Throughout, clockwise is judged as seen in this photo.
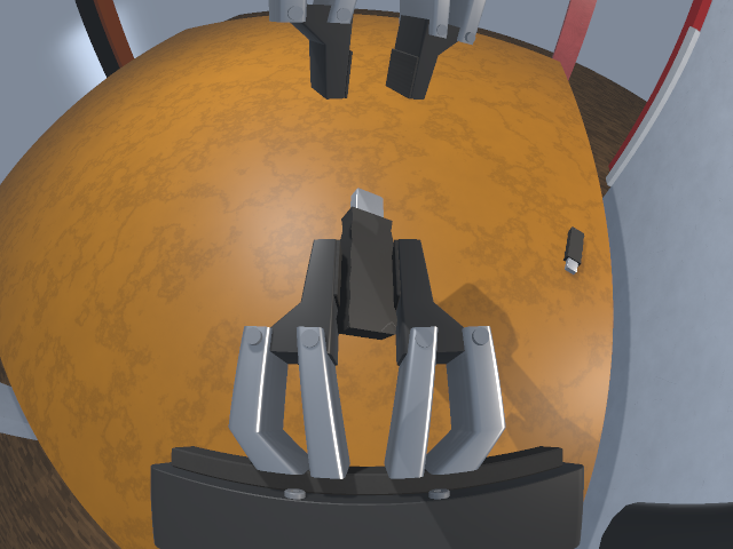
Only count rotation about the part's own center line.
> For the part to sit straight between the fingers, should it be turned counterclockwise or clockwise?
Counterclockwise
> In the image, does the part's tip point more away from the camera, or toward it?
Away
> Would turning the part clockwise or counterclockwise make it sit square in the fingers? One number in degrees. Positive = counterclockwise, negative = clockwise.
30
